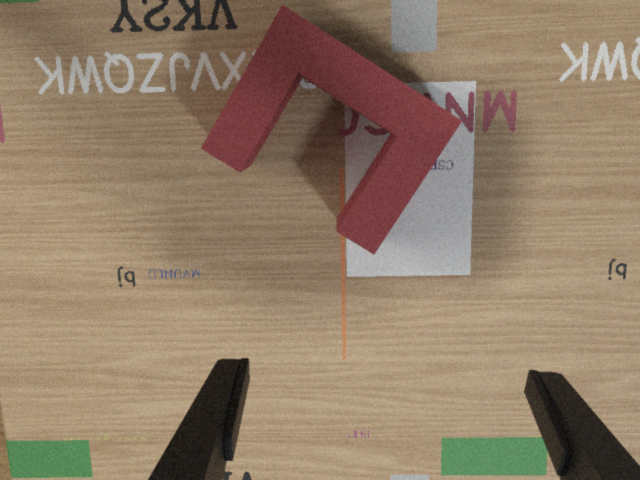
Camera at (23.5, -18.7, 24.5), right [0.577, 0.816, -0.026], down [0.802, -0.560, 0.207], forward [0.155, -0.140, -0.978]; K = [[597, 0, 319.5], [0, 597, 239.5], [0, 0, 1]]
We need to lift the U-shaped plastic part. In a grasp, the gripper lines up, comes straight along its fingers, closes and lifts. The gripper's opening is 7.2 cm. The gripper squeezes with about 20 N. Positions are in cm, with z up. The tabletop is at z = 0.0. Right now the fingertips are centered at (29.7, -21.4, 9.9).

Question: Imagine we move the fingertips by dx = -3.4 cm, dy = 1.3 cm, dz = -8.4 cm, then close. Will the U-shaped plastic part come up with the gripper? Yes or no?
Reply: Yes

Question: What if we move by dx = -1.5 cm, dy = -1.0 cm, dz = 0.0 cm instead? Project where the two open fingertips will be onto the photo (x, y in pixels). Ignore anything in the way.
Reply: (185, 343) and (462, 354)

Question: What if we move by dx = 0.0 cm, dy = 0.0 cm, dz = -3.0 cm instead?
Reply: (263, 328) and (496, 338)

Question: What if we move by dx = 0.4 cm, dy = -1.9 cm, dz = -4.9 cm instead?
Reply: (234, 346) and (441, 354)

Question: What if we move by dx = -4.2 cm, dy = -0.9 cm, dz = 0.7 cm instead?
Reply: (112, 265) and (409, 276)

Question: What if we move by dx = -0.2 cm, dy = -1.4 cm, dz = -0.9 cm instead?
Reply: (210, 374) and (468, 385)

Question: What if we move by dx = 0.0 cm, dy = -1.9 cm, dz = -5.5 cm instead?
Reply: (228, 332) and (430, 340)

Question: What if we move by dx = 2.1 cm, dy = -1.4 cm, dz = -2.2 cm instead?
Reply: (264, 414) and (500, 424)

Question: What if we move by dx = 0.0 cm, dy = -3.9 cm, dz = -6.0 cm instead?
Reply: (187, 357) and (382, 365)
